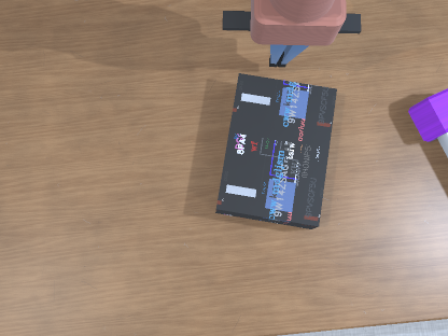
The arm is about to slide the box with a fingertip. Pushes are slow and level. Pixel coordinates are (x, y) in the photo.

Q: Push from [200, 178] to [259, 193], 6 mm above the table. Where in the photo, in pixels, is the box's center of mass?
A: [275, 151]

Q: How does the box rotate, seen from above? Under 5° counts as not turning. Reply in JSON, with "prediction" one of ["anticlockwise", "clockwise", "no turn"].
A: {"prediction": "anticlockwise"}
